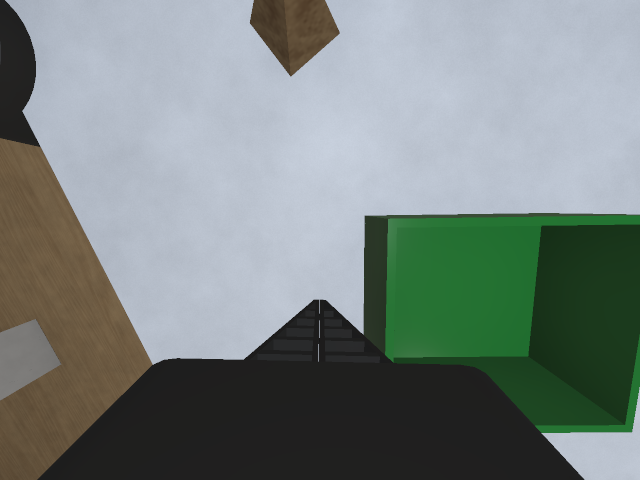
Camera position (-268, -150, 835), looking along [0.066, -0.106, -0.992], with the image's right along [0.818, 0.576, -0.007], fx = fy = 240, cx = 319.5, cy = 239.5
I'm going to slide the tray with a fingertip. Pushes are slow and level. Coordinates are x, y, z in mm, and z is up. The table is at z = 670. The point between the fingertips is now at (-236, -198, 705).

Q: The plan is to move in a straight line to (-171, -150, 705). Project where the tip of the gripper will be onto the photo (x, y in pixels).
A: (462, 310)

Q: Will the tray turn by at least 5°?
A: No

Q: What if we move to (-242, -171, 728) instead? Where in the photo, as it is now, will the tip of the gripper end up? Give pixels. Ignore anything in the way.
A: (342, 279)

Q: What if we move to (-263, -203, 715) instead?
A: (271, 300)
